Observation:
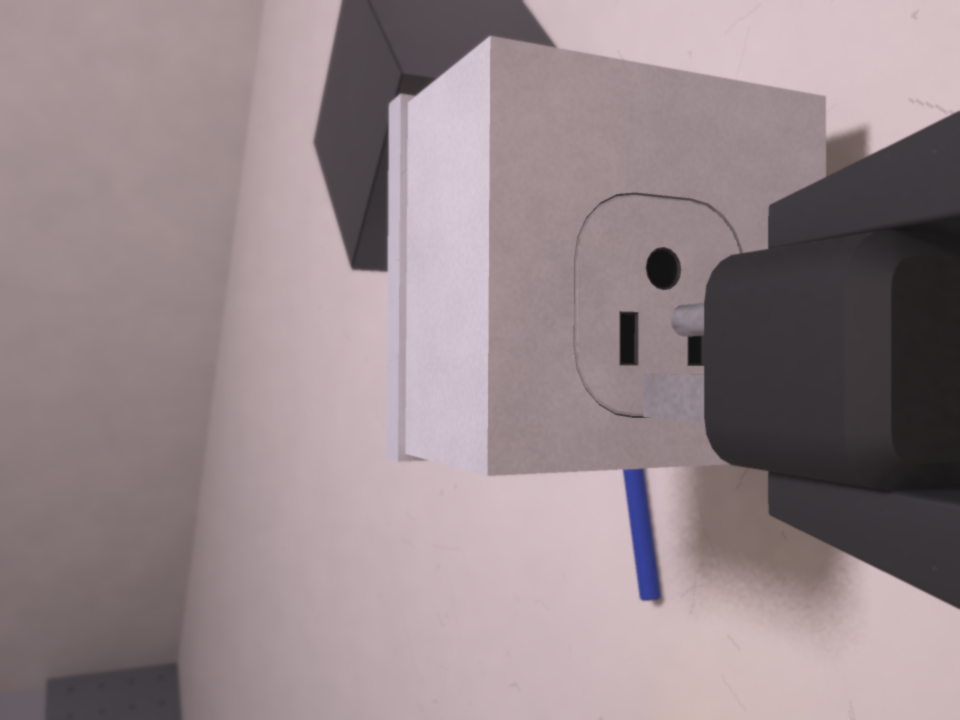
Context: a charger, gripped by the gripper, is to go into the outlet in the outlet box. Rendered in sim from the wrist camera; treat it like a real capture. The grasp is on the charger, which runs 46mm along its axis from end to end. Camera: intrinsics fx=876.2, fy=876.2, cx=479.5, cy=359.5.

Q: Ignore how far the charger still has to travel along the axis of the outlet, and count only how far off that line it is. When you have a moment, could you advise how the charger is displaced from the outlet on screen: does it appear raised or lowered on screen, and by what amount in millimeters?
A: Lowered, 8.3 mm
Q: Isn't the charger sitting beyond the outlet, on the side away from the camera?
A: No
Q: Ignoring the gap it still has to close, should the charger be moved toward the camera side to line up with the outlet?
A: No
